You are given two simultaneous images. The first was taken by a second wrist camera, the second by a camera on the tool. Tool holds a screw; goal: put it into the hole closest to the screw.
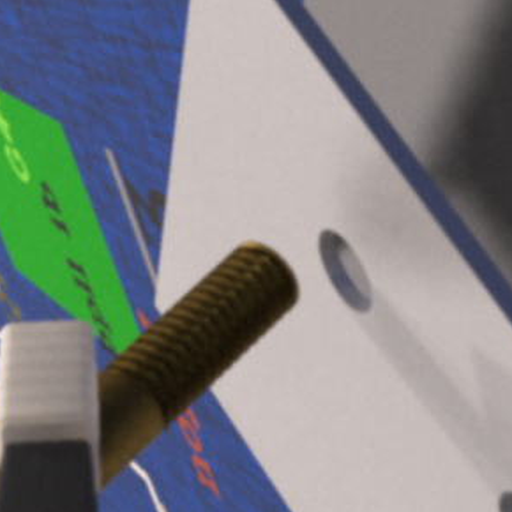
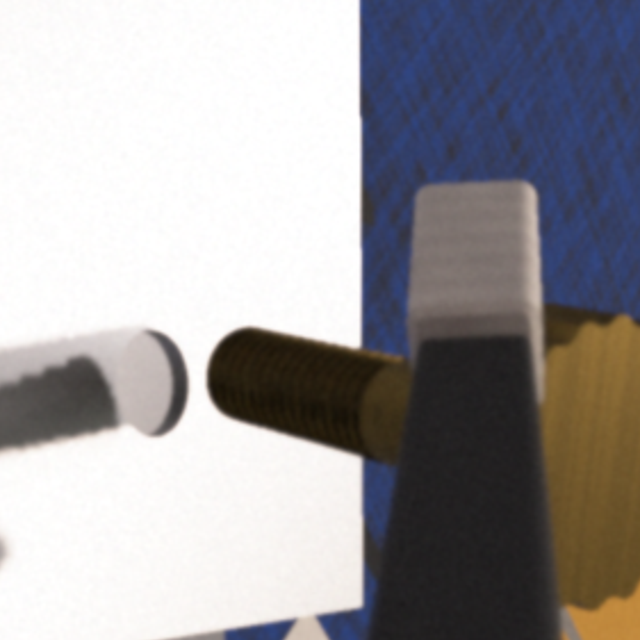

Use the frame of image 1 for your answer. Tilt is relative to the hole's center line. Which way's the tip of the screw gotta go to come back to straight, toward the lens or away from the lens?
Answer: Toward
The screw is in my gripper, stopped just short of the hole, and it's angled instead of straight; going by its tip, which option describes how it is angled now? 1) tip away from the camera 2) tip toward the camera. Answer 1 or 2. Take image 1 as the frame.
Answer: 1
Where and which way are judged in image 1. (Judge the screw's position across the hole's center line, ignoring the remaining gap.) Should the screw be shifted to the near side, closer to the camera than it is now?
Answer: Yes
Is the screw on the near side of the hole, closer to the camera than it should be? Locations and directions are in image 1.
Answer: No
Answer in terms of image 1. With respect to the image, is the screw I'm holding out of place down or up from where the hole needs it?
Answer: up
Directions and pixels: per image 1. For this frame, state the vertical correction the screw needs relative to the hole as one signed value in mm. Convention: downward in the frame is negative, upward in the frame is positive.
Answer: -3.2 mm
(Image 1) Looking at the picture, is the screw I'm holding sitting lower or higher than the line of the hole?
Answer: higher
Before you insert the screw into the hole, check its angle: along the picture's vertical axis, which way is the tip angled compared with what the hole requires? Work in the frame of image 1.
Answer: Up
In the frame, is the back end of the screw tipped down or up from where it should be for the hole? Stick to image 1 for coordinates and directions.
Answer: down
